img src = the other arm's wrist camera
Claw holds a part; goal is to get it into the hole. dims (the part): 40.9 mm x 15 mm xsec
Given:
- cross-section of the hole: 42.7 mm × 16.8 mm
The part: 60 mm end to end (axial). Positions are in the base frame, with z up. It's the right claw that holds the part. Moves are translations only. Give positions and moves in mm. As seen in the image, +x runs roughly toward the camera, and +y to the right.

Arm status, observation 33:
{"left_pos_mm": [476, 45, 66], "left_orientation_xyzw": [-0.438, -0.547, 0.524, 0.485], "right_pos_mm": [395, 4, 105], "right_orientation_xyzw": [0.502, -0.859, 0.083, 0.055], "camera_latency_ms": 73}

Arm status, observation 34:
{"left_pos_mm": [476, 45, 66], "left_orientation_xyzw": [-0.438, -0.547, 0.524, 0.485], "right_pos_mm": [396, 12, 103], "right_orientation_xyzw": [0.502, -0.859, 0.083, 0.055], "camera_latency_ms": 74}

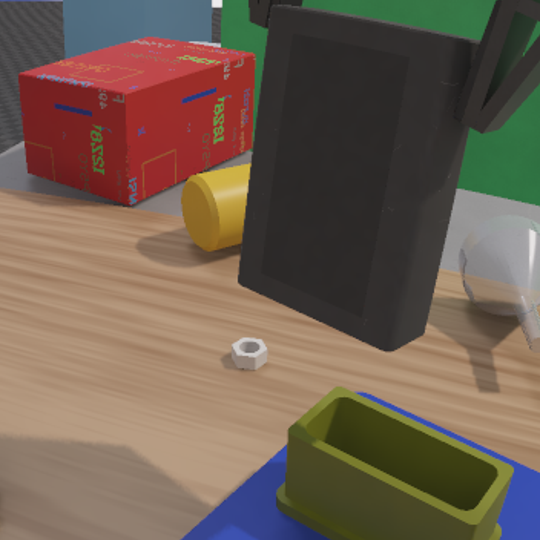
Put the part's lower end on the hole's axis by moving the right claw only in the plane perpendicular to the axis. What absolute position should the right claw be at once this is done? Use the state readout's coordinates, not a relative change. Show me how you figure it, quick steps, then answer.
Now at [396, 12, 103]
Move by [10, 20, 0]
x: 396 + 10 = 406
y: 12 + 20 = 32
z: 103 + 0 = 103
Final answer: [406, 32, 103]
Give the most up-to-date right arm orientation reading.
[0.502, -0.859, 0.083, 0.055]
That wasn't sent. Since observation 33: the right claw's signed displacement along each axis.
[1, 8, -2]
